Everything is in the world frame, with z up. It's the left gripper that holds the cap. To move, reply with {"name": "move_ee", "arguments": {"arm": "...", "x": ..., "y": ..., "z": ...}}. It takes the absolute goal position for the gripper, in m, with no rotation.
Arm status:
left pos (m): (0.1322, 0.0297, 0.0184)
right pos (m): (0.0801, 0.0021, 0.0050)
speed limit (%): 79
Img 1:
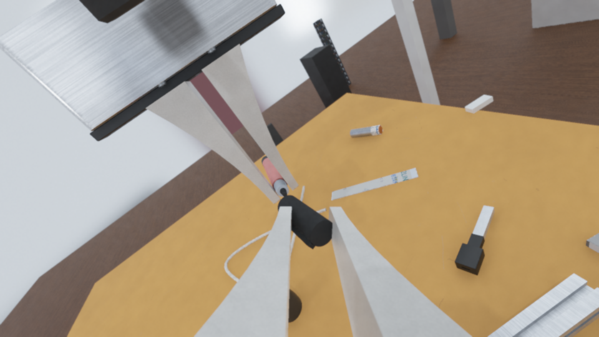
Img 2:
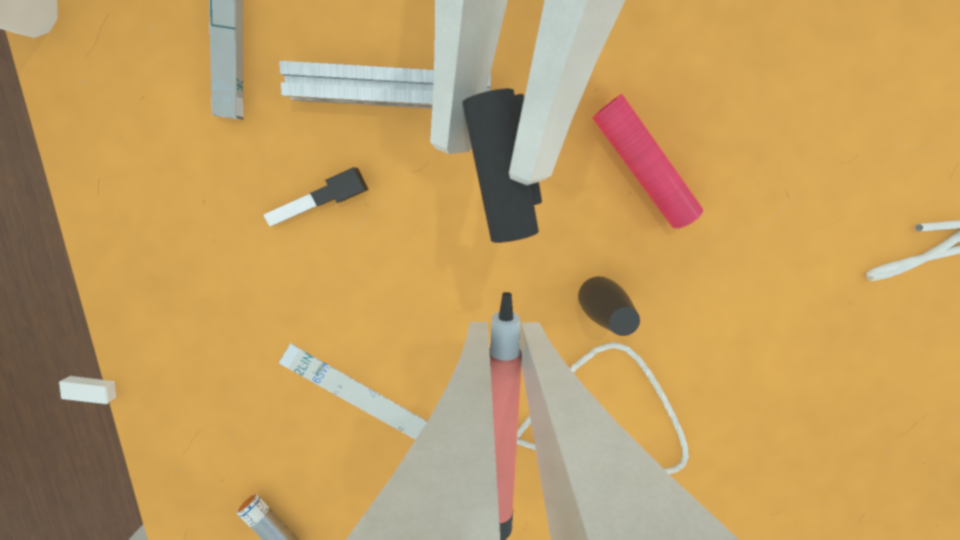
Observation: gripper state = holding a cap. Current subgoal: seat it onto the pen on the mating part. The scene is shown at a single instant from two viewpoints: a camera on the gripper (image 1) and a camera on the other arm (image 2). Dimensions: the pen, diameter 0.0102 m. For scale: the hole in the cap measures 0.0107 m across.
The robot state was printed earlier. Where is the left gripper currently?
(0.1322, 0.0297, 0.0184)

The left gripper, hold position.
{"name": "move_ee", "arguments": {"arm": "left", "x": 0.1322, "y": 0.0297, "z": 0.0184}}
